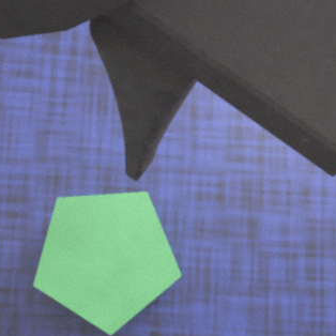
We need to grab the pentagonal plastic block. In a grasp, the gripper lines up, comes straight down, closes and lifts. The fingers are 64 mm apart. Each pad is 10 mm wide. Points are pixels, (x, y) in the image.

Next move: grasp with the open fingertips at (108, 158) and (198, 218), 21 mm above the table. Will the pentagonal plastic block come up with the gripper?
No
